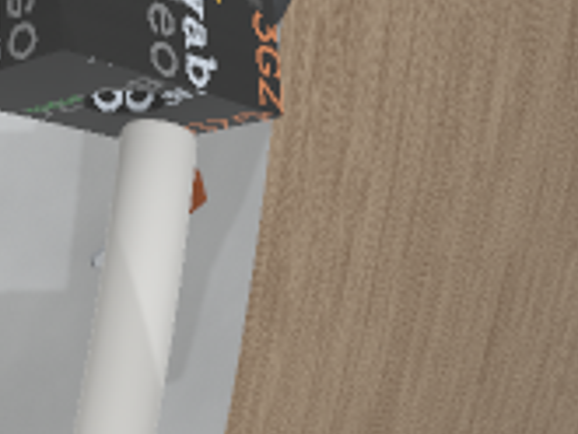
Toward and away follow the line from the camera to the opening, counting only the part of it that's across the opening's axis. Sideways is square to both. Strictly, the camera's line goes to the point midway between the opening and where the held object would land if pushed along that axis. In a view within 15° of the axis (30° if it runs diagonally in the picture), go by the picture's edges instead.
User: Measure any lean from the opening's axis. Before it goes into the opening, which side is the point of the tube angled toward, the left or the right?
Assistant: It's angled toward the right.
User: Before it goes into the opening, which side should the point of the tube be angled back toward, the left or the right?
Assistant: It should be angled back toward the left.
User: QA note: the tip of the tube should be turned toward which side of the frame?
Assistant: Left
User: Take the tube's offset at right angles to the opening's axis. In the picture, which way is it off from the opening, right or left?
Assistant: right
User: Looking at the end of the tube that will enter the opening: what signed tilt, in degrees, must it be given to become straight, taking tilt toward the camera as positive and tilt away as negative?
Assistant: 6°
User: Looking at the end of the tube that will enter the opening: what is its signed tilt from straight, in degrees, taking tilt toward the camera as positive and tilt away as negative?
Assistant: -6°
